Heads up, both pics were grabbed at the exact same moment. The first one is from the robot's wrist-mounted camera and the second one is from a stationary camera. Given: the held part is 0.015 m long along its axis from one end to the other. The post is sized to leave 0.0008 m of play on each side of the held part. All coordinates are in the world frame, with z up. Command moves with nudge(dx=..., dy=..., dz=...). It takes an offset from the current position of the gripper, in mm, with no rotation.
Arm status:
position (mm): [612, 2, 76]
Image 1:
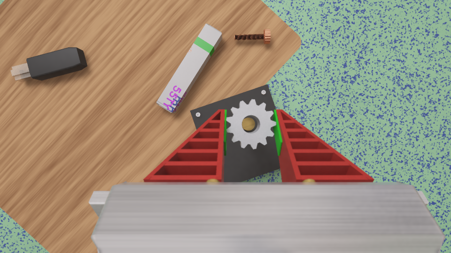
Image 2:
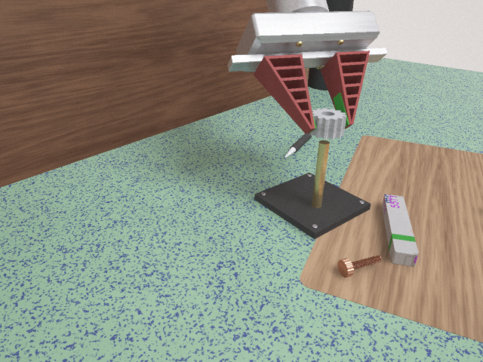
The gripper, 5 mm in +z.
nudge(dx=0, dy=0, dz=5)
